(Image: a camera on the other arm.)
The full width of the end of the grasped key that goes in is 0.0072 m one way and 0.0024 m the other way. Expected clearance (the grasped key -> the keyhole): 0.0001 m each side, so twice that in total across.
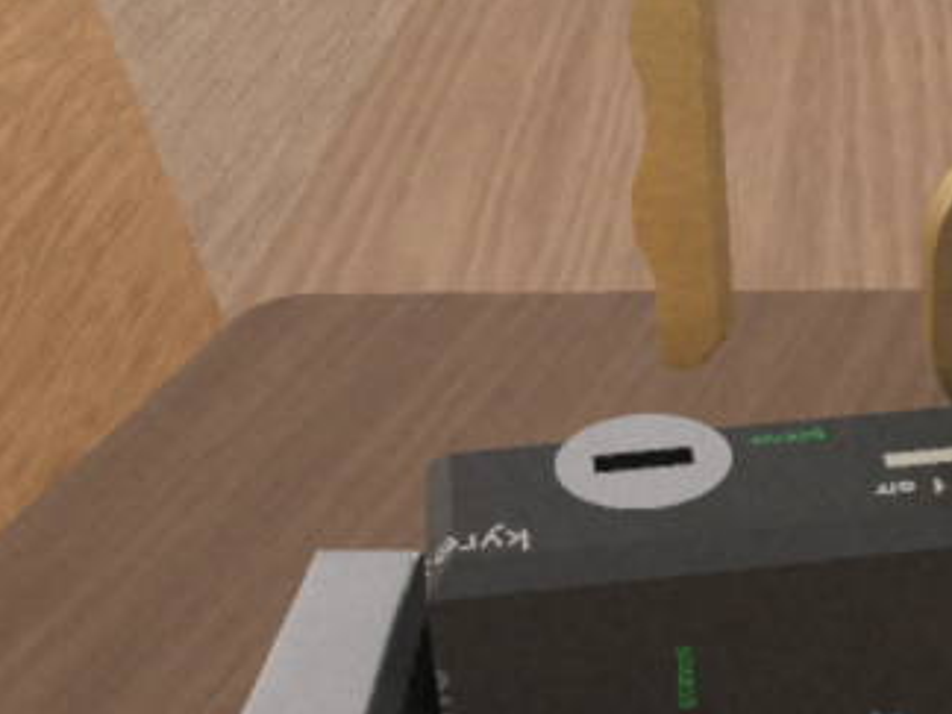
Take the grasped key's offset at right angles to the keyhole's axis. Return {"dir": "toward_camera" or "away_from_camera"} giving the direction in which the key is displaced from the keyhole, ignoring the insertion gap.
{"dir": "away_from_camera"}
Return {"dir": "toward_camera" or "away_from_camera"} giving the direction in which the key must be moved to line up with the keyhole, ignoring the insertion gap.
{"dir": "toward_camera"}
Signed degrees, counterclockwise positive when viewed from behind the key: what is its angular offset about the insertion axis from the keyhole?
-37
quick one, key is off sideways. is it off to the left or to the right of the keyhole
to the right
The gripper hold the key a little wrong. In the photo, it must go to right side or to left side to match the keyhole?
Left side
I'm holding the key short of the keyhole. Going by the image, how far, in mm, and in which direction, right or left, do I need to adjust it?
3.5 mm, left
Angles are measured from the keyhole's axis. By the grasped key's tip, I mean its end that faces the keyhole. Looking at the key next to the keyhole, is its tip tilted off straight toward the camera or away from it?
Its tip is tilted off toward the camera.
